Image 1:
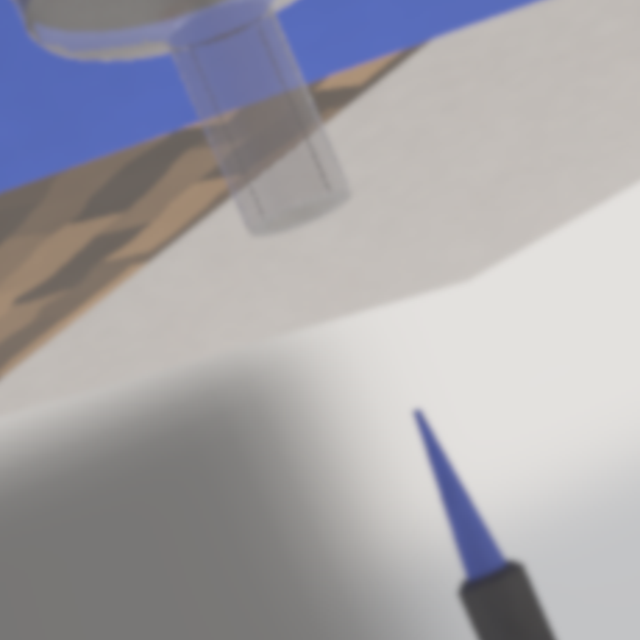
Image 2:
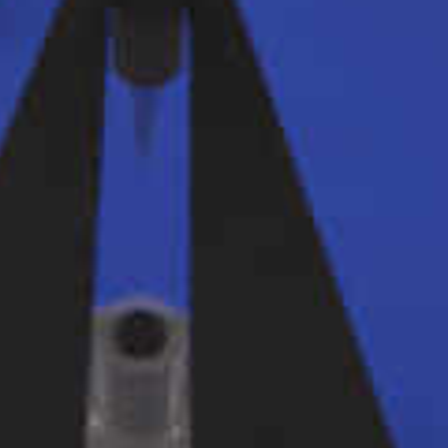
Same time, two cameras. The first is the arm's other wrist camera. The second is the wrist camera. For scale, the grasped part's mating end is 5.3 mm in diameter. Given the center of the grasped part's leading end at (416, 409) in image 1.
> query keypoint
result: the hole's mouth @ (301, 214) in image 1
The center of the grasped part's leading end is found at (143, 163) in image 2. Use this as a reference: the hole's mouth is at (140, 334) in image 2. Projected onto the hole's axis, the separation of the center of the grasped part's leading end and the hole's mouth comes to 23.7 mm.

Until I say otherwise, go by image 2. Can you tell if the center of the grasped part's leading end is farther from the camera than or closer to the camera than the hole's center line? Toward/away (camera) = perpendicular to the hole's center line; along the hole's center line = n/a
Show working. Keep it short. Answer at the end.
Image 2: tip at (143, 163), hole at (140, 334)
Image 1: tip at (416, 409), hole at (301, 214)
Let g be the gap along the axis, d the offset away from image 2's camera, and s the offset to the right in image 2
s ≈ -0.2 mm
In image 2 it looks 22.0 mm out along the axis: 0.43 g + 0.9 d = 22.0
In image 1 it looks 25.7 mm out along the axis: 0.98 g + 0.2 d + 0.05 s = 25.7
Solving: g = 23.5 mm, d = 13.2 mm
Final answer: farther
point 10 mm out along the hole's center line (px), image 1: (337, 298)
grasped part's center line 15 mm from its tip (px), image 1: (467, 525)
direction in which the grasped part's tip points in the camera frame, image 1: [-0.39, -0.92, -0.09]
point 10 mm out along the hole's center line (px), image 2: (141, 301)
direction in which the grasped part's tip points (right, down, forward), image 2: [0.01, 0.67, 0.74]
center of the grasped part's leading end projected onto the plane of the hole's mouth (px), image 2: (141, 249)
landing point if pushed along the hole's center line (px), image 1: (336, 224)
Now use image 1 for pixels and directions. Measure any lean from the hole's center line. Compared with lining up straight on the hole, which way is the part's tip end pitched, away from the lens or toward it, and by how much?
Toward the lens, 3°
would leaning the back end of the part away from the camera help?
no
